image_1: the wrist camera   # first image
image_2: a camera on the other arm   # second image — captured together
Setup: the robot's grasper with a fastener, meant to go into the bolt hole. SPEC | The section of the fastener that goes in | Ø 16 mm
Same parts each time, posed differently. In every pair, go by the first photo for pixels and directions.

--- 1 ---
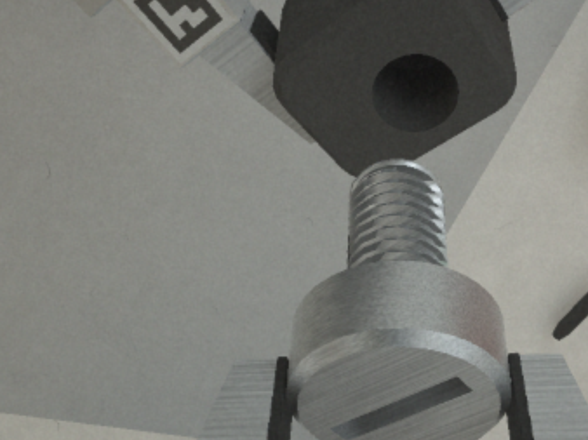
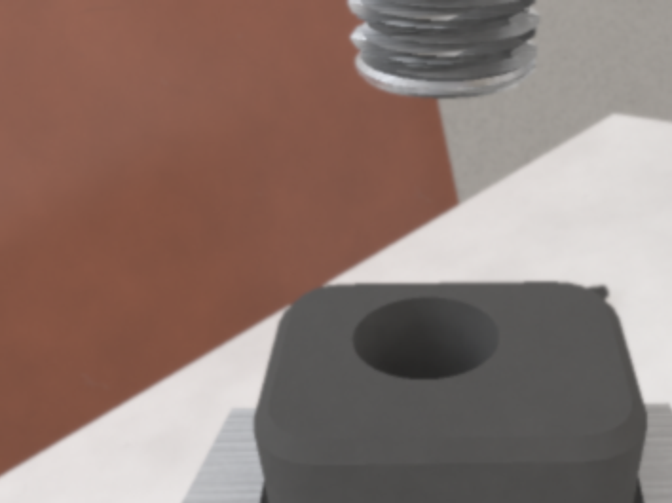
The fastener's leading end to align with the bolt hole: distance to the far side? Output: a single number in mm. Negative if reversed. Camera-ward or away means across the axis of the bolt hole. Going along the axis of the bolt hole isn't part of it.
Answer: +1

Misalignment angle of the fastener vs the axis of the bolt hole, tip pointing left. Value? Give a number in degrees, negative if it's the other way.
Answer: 0

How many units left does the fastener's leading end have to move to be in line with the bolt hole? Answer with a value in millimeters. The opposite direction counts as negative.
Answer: -4

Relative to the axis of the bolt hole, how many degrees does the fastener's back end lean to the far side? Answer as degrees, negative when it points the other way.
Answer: 0
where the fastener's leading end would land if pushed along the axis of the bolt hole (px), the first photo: (394,90)

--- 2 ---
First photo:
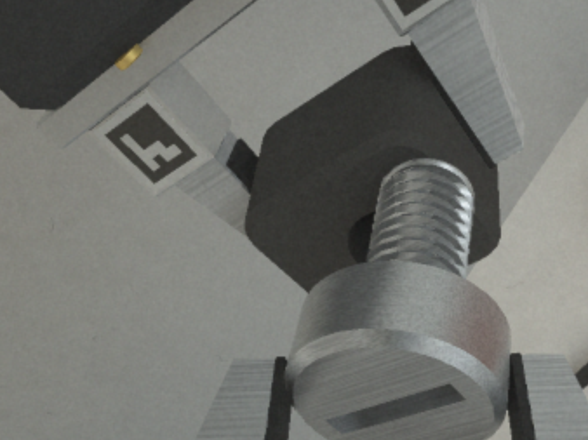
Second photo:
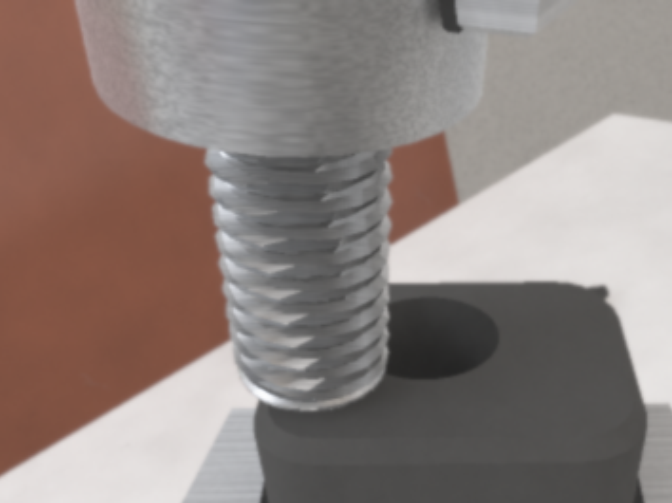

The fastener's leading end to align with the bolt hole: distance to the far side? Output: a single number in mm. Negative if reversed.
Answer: +12

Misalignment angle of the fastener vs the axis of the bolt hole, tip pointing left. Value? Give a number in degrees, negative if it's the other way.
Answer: -5

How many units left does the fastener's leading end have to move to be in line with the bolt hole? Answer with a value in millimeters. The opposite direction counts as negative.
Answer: +6

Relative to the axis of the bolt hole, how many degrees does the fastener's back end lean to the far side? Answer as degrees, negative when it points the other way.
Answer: 0
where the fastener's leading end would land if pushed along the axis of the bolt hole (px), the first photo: (427,191)

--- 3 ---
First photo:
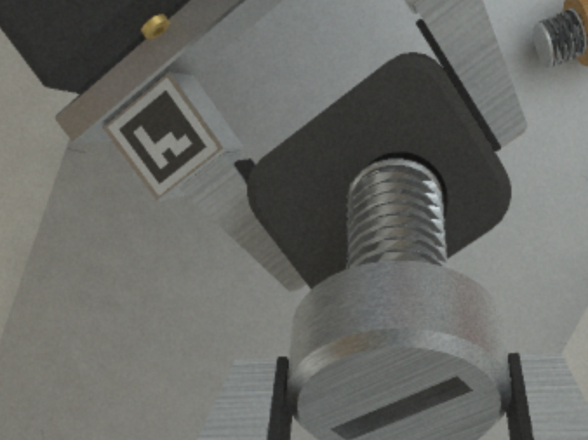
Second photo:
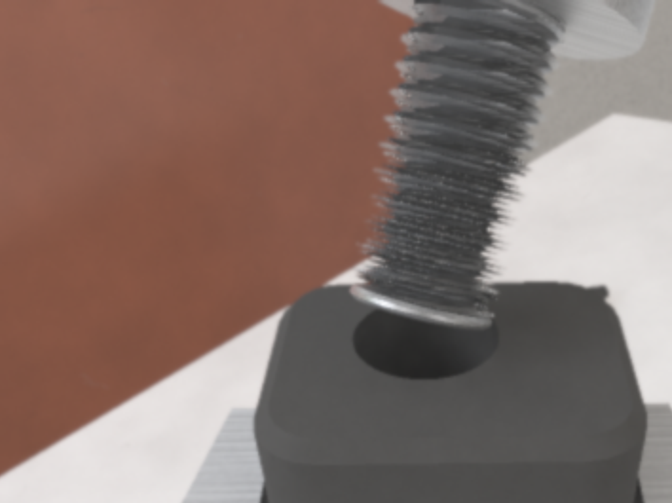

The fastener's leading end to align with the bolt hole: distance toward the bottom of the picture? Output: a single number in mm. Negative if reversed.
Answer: +2

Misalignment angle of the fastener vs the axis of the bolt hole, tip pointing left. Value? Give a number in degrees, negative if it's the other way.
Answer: +3

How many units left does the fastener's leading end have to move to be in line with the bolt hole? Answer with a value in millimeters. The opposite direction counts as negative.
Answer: -1

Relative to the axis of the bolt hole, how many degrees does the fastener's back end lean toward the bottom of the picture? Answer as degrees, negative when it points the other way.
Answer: +30
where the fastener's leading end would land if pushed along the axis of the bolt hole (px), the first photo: (396,190)

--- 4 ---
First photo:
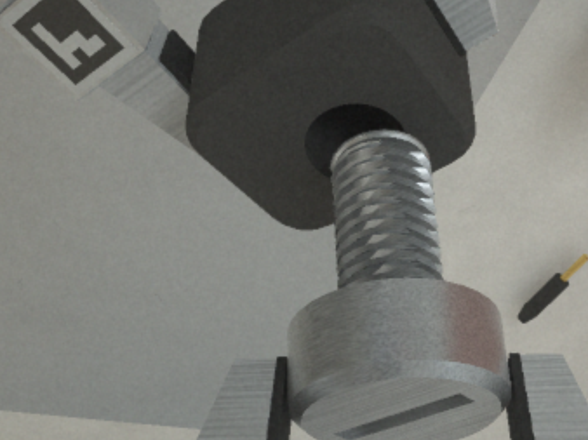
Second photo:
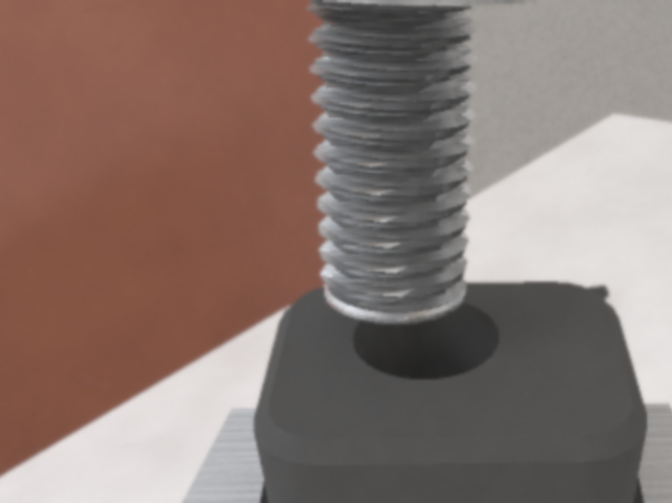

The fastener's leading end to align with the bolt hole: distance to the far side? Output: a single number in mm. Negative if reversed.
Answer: 0

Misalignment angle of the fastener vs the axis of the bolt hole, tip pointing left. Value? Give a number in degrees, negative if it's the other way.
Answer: +2

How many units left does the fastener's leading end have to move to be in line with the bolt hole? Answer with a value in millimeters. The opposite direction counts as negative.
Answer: +4

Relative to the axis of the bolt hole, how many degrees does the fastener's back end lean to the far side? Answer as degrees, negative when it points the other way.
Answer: +8
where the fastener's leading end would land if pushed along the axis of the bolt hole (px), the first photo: (380,144)

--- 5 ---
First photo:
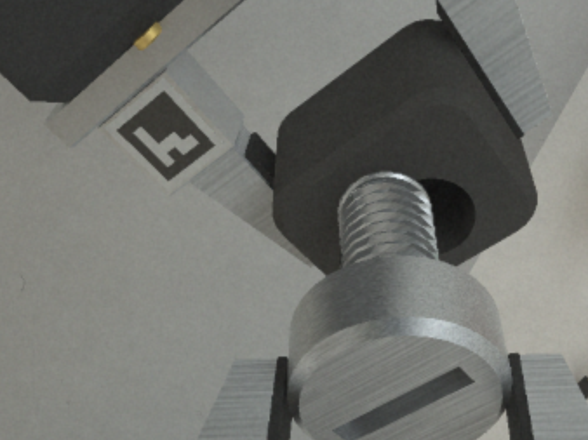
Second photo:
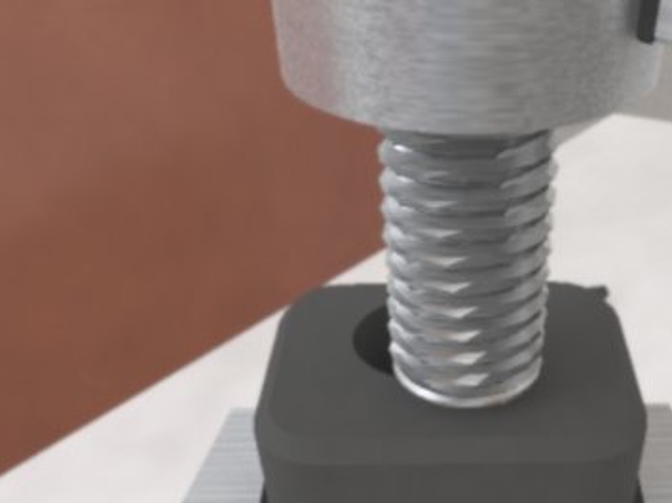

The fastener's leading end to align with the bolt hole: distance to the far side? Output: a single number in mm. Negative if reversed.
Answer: +4

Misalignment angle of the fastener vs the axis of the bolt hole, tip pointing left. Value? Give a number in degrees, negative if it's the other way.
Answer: 0

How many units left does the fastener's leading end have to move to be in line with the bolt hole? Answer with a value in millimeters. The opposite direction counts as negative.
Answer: -7

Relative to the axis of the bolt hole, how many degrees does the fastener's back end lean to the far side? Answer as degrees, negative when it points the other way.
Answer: 0
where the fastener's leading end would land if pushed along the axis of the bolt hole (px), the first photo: (384,206)
